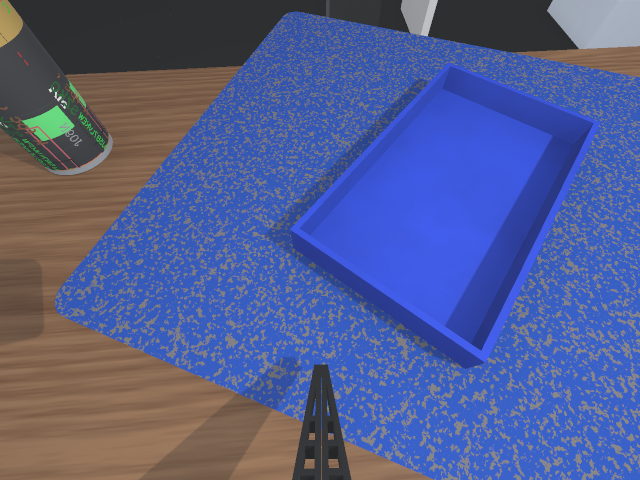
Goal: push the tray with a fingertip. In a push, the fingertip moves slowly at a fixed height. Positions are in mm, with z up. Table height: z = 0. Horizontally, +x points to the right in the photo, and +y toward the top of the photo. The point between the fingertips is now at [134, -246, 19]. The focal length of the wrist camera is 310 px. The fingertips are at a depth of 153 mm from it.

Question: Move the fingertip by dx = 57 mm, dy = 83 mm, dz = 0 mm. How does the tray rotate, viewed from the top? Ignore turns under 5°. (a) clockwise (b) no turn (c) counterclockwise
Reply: b

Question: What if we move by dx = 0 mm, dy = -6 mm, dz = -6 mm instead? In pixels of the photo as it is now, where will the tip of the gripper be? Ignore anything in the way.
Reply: [321, 384]

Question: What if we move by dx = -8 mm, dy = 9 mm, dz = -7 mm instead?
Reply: [306, 352]

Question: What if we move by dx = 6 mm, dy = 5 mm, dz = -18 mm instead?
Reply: [332, 363]
